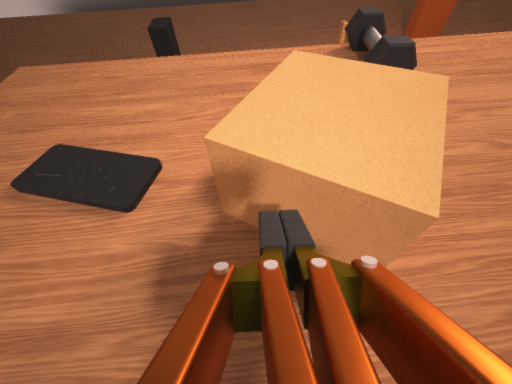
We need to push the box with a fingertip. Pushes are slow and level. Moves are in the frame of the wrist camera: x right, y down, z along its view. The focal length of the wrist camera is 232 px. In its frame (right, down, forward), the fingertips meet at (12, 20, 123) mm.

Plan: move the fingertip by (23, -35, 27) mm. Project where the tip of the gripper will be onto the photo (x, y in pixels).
(310, 168)

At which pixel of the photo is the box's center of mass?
(327, 148)

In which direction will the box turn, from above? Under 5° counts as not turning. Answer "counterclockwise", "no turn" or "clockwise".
no turn

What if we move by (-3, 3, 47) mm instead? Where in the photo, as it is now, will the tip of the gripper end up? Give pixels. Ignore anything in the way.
(268, 223)

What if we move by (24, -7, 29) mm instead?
(310, 211)
